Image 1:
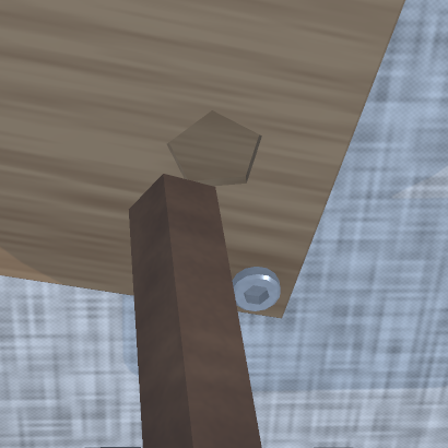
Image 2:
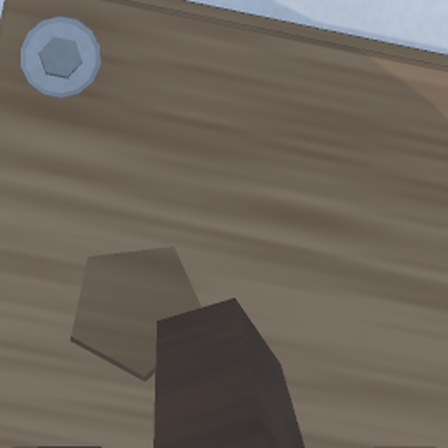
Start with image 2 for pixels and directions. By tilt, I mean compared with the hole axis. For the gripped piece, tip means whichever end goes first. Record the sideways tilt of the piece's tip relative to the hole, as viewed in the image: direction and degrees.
Right, 2°

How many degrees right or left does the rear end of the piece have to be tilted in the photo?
2° right.

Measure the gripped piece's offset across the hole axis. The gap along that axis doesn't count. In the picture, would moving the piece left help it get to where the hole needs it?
Yes

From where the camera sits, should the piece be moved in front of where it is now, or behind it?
in front

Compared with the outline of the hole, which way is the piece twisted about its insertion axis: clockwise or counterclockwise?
It's twisted counterclockwise.

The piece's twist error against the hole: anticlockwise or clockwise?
The twist error is anticlockwise.

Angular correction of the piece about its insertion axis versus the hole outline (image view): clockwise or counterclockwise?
clockwise

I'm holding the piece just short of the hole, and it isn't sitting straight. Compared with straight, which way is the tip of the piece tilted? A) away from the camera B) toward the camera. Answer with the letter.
A

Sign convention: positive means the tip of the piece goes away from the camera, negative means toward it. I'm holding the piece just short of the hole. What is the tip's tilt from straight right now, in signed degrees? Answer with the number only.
3
